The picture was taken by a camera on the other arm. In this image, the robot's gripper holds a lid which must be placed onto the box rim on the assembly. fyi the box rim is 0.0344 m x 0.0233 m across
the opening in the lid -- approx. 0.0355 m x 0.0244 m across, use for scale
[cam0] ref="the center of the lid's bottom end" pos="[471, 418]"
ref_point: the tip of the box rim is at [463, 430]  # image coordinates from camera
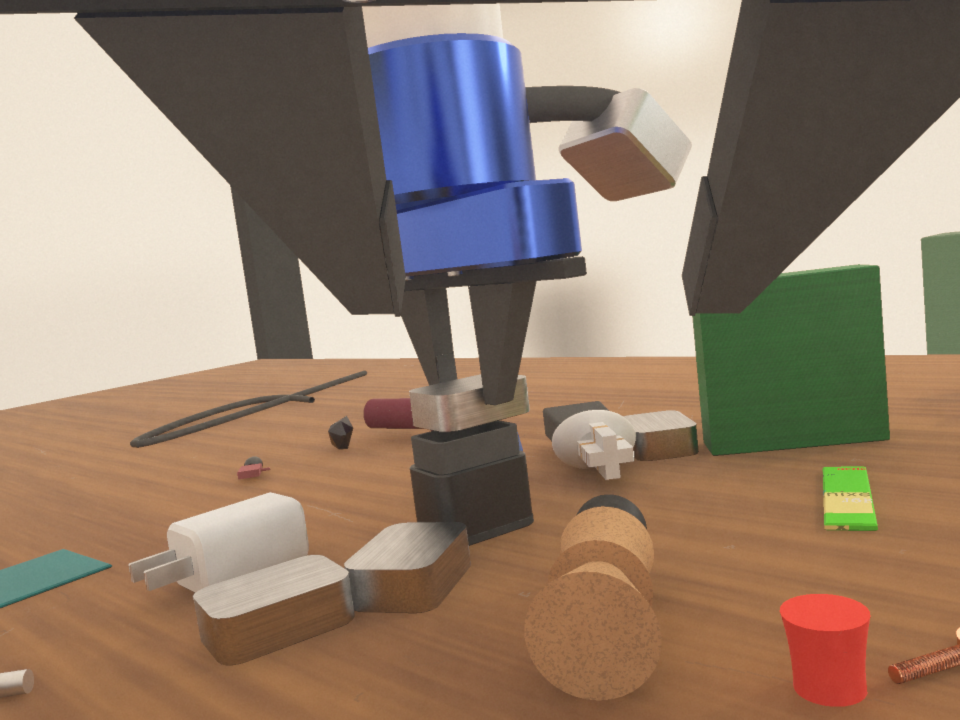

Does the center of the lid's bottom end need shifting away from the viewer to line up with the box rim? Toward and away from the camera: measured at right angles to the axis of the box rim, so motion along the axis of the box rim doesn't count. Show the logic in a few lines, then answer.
Leading end at [471, 418], box rim at [463, 430]
Gap along the axis ≈ 1.7 mm
Pushed straight on, it lands at [472, 422]
Its miss has a component of 6.7 px away from the viewer
Scale that way ≈ 0.54 px/mm
Offset = 6.7 / 0.54 = 12.4 mm
So: no
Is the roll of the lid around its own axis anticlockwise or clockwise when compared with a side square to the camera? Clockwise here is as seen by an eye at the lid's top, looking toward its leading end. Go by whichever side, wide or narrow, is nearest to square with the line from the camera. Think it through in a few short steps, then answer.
Across its leading end, its midline runs from [427, 429] to [513, 407]
Square to the camera, that would run from [419, 424] to [524, 411]
So it's rolled about 33° anticlockwise
So: anticlockwise
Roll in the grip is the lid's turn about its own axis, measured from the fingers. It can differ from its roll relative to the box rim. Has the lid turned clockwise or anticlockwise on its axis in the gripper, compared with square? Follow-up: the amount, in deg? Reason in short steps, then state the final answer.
Across its leading end, its midline runs from [427, 429] to [513, 407]
Square in the fingers, that would run from [427, 429] to [513, 407]
So it's rolled about 0°
So: 0°
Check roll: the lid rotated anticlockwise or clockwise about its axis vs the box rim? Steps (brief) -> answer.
Across its leading end, its midline runs from [427, 429] to [513, 407]
Matched to the box rim, that would run from [425, 429] to [515, 407]
So it's rolled about 2° anticlockwise
So: anticlockwise
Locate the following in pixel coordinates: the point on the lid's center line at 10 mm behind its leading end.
[468, 392]
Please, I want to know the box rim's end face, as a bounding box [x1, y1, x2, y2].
[407, 417, 520, 445]
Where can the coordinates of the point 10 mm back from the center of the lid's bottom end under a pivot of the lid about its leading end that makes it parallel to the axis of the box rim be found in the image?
[468, 392]
